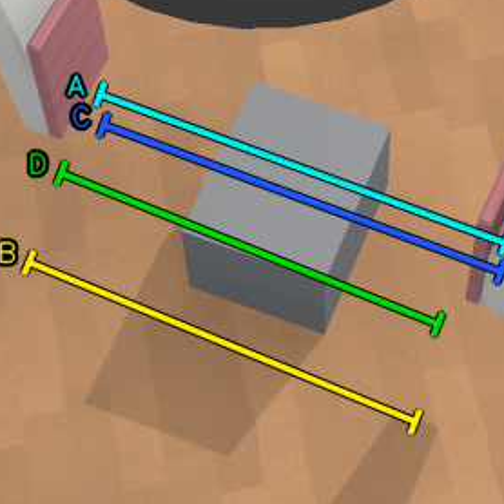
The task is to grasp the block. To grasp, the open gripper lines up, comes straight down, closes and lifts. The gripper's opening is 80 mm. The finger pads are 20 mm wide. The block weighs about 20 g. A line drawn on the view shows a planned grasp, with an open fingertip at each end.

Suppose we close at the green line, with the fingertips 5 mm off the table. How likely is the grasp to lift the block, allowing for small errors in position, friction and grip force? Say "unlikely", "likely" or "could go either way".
likely
